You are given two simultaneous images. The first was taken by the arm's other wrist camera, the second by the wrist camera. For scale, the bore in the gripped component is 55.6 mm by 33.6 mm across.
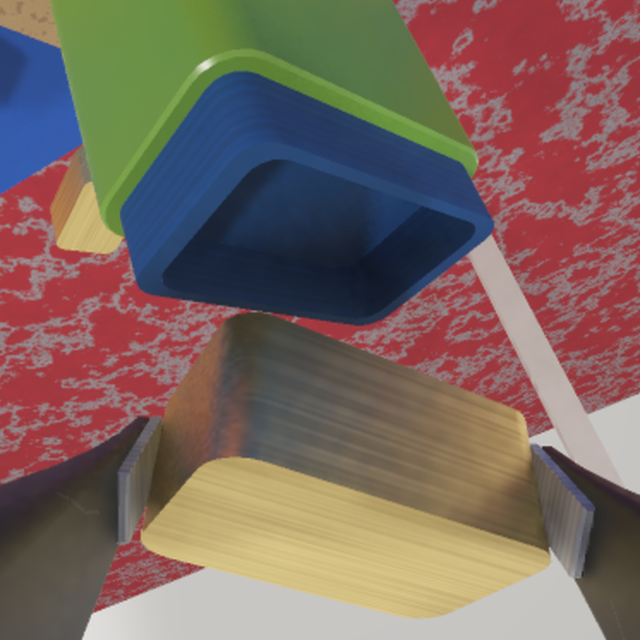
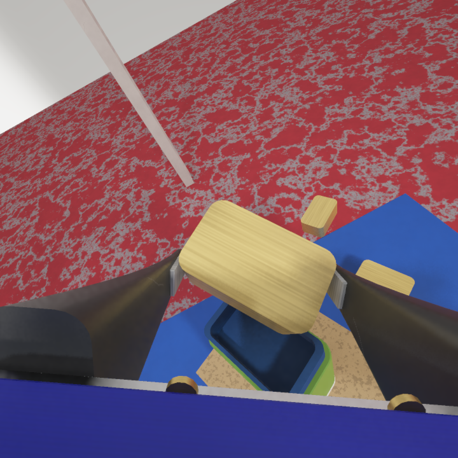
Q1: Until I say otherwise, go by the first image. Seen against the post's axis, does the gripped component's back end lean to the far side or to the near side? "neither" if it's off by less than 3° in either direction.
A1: Near side
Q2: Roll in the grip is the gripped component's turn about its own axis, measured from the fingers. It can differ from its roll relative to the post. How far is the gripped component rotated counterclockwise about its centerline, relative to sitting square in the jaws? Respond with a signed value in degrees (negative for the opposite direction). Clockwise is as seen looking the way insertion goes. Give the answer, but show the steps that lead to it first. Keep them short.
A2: Across its leading end, its midline runs from x=192, y=364 to x=474, y=463
Square in the fingers, that would run from x=181, y=405 to x=506, y=429
So it's rolled about 25° clockwise
=> -25
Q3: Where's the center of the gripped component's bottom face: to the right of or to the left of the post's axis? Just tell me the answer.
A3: Left
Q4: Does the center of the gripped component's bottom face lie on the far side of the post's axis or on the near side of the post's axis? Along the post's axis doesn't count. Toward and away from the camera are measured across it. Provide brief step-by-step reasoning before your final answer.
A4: The first image: leading end at x=343, y=417, post at x=328, y=255
The second image: leading end at x=251, y=274, post at x=258, y=337
Let g be the gap along the axis, d the offset away from the first image's camera, and s the offset to the right in the first image
s ≈ -7.3 mm
In the first image it looks 27.6 mm out along the axis: 0.85 g + 0.52 d + 0.02 s = 27.6
In the second image it looks 21.8 mm out along the axis: 0.32 g + 0.81 d + 0.5 s = 21.8
Solving: g = 17.7 mm, d = 24.4 mm
=> Far side
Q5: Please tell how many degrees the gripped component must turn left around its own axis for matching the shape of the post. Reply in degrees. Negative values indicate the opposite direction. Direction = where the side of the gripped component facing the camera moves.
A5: -10
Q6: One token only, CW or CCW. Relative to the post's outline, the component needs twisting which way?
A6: CW
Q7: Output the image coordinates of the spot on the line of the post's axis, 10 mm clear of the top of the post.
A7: x=349, y=308
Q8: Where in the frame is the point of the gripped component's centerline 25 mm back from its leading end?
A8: x=342, y=549
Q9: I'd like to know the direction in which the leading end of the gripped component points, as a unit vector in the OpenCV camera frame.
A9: [0.07, -0.78, 0.63]
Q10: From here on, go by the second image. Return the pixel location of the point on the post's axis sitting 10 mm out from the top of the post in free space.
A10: x=253, y=332
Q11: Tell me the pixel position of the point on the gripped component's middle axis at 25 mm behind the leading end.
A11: x=257, y=260
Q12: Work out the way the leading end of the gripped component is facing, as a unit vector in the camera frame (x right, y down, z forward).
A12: [-0.01, 0.38, 0.92]
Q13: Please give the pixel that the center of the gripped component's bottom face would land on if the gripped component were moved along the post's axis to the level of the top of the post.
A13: x=259, y=288
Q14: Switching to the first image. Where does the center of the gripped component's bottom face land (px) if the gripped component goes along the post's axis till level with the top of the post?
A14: x=312, y=334
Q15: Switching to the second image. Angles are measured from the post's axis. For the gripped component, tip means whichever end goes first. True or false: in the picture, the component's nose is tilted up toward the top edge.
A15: True
